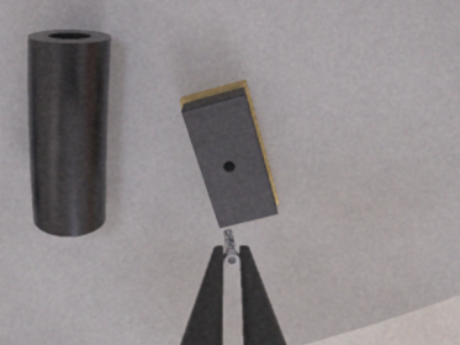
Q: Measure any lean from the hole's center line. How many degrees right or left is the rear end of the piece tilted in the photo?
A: 3.5° right.
